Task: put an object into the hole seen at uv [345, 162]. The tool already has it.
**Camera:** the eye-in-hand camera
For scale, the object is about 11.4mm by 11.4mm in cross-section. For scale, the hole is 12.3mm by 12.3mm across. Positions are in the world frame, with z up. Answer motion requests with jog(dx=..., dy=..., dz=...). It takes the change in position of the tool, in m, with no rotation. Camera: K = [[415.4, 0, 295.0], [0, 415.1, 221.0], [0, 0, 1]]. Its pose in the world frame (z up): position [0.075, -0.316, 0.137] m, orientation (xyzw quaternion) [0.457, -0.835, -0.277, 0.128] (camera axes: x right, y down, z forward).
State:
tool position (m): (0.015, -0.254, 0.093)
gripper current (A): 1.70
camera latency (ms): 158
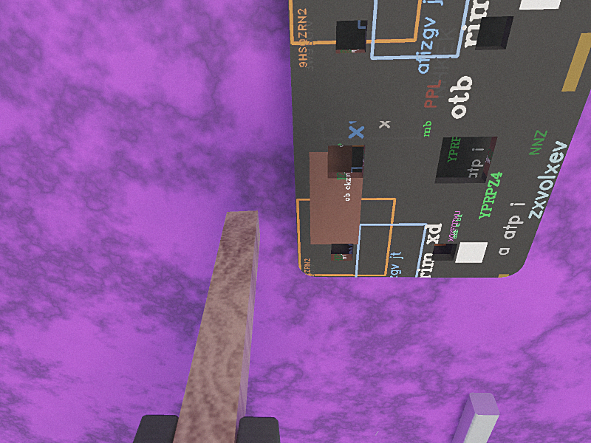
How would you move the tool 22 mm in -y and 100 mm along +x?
jog(dx=0.100, dy=-0.022, dz=0.000)

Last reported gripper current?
1.70 A
